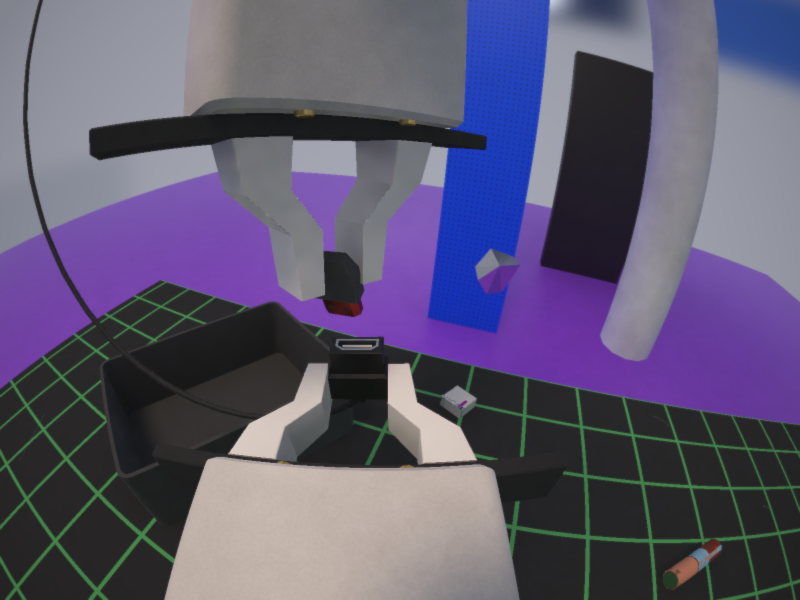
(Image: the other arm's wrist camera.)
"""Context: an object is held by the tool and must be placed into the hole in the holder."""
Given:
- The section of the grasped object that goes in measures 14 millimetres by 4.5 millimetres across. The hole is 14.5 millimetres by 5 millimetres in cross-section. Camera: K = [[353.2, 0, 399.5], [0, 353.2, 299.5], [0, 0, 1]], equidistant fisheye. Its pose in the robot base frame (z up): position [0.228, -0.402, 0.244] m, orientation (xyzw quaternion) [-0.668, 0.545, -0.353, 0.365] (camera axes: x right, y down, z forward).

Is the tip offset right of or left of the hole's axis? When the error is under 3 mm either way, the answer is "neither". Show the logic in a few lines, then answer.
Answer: Tip at (343, 310), hole at (356, 344)
Gap along the axis ≈ 13.4 mm
Pushed straight in, it lands at (346, 340)
Its miss has a component of 10.1 px left
Scale that way ≈ 2.62 px/mm
Offset = 10.1 / 2.62 = 3.9 mm
Answer: left
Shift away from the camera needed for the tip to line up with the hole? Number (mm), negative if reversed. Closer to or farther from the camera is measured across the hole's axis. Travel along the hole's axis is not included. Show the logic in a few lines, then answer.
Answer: Tip at (343, 310), hole at (356, 344)
Gap along the axis ≈ 13.4 mm
Pushed straight in, it lands at (346, 340)
Its miss has a component of 4.7 px farther from the camera
Scale that way ≈ 1.56 px/mm
Offset = 4.7 / 1.56 = 3.0 mm
Answer: -3.0
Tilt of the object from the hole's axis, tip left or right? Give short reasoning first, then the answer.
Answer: Tip at (343, 310)
20 mm back along its center line: (330, 270)
If it were straight, that would be at (339, 260)
The difference has a component of 8.6 px left
At about 3.02 px/mm, that's 8.6 / 3.02 = 2.8 mm
Its back end leans asin(2.8 / 20) = 8° that way, so its tip points right
Answer: right
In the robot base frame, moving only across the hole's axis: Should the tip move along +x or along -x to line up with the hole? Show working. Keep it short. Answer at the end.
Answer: Move right ≈ 3.8 mm, along [0.32, -0.94, 0.07]
Move farther from the camera ≈ -3.0 mm, along [0.95, 0.32, 0.00]
x: 3.8 × 0.32 + -3.0 × 0.95 = -1.6 mm
Answer: -x
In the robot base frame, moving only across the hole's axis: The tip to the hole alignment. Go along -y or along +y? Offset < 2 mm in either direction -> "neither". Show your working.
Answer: Move right ≈ 3.8 mm, along [0.32, -0.94, 0.07]
Move farther from the camera ≈ -3.0 mm, along [0.95, 0.32, 0.00]
y: 3.8 × -0.94 + -3.0 × 0.32 = -4.5 mm
Answer: -y
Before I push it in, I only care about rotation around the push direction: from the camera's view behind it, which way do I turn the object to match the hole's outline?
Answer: Counterclockwise
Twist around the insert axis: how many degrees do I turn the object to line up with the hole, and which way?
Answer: 17°, counterclockwise
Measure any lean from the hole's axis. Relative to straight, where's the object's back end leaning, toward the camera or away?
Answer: It's leaning toward the camera.
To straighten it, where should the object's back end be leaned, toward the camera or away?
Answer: It should be leaned away from the camera.
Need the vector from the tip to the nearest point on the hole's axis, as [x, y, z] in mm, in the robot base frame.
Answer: [-1.6, -4.6, 0.3]
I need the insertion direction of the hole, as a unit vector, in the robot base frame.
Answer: [0.02, -0.07, -1.00]
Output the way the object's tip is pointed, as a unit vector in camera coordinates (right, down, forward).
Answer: [0.09, 0.67, 0.74]
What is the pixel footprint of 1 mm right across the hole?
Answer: 2.6
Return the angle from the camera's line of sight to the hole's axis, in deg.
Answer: 53
